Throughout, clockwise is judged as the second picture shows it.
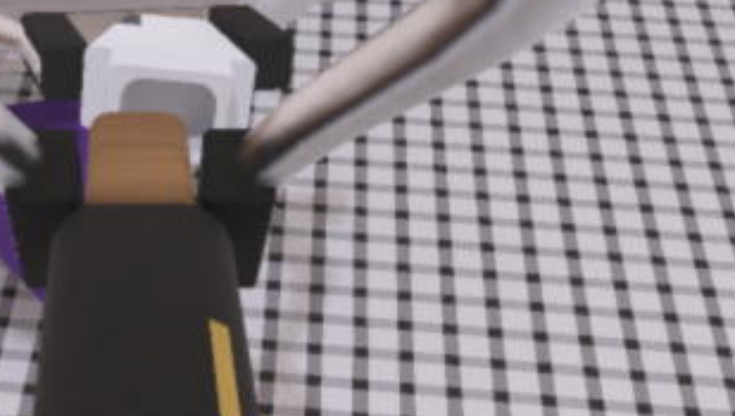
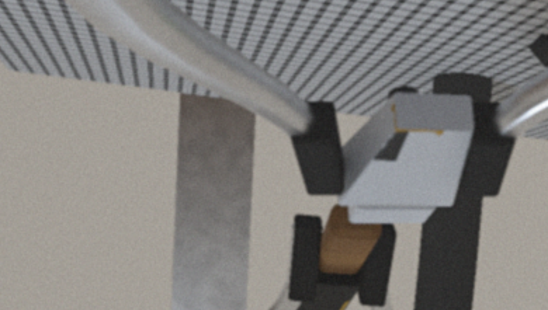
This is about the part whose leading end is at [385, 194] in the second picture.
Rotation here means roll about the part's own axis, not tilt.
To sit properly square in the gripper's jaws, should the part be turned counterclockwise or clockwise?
Clockwise
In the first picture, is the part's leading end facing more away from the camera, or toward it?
Toward
